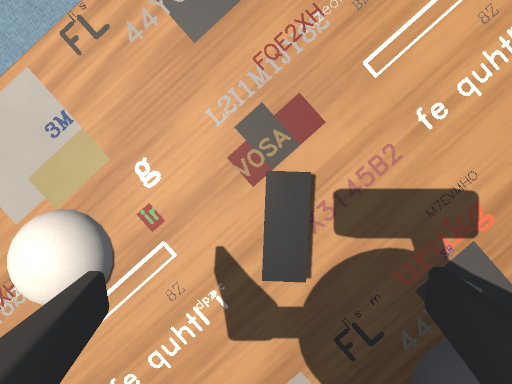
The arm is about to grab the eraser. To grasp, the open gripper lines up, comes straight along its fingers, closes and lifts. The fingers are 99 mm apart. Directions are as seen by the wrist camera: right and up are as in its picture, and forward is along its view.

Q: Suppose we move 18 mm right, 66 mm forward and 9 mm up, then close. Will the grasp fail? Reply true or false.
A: true

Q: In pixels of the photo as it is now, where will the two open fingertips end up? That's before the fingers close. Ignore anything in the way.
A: (198, 236) and (399, 233)

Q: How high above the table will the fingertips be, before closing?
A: 17 mm

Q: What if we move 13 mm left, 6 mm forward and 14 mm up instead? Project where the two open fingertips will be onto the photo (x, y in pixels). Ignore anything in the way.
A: (75, 243) and (377, 240)

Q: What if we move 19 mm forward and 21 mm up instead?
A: (129, 218) and (400, 214)

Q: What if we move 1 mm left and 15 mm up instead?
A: (103, 243) and (422, 239)

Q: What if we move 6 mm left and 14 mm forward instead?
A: (107, 278) and (391, 275)

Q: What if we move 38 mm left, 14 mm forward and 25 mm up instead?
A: (15, 208) and (296, 204)

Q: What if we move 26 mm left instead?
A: (24, 290) and (342, 287)
